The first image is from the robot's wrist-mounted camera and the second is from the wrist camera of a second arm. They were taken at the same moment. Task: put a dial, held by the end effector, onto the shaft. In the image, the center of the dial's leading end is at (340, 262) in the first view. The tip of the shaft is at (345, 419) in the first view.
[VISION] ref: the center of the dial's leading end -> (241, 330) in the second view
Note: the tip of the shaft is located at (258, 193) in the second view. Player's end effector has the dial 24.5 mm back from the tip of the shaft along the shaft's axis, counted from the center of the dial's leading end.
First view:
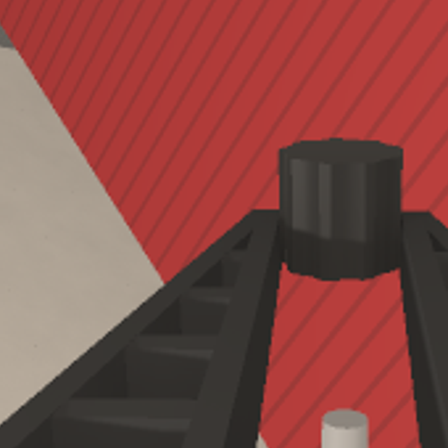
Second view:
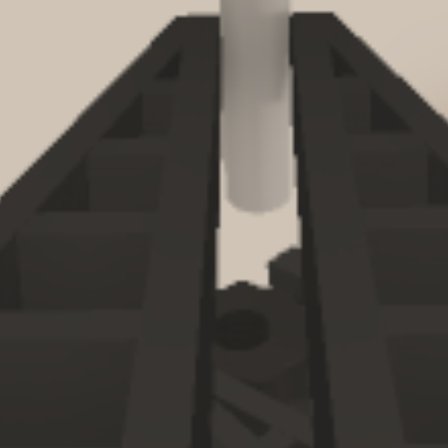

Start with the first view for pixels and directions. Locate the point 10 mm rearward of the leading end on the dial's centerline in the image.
(341, 200)
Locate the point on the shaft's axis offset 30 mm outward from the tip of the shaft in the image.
(351, 235)
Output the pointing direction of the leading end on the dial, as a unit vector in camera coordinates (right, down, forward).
[0.00, 0.95, 0.30]
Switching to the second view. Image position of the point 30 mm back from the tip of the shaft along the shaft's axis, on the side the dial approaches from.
(261, 386)
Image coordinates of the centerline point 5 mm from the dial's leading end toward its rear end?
(244, 360)
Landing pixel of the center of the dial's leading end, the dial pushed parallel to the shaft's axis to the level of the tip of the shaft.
(236, 170)
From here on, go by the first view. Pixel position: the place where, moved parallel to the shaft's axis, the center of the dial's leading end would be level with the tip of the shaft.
(336, 406)
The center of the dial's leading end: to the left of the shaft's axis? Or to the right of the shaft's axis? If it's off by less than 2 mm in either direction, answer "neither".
neither
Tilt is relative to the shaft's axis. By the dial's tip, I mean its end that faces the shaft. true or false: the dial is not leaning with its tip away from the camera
false
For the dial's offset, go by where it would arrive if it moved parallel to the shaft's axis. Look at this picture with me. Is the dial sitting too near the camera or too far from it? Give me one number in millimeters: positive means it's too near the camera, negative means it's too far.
-4.8 mm
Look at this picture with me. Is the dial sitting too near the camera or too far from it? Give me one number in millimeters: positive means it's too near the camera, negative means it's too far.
-4.8 mm
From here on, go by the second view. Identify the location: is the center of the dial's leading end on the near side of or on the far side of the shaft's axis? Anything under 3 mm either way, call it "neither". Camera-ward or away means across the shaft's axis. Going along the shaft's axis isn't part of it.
far side
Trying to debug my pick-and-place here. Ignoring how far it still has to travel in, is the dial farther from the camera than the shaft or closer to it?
Farther
